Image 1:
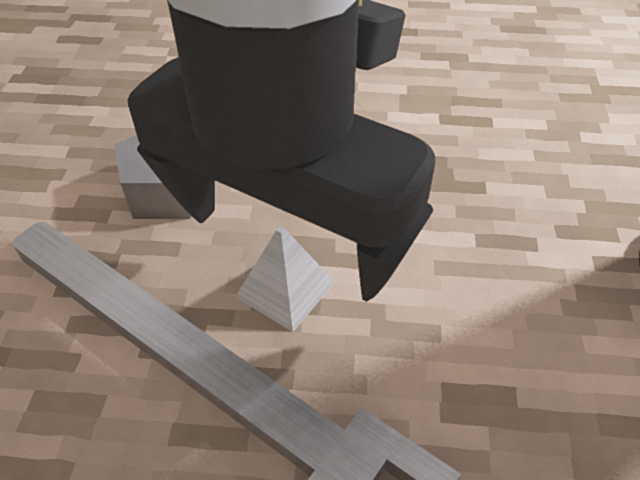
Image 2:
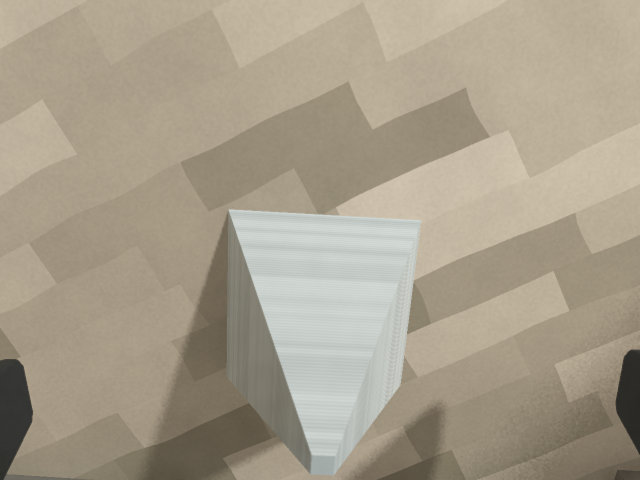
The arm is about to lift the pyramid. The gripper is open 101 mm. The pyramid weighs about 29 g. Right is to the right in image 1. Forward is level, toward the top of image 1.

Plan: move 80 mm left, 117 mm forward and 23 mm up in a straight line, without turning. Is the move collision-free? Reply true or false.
true
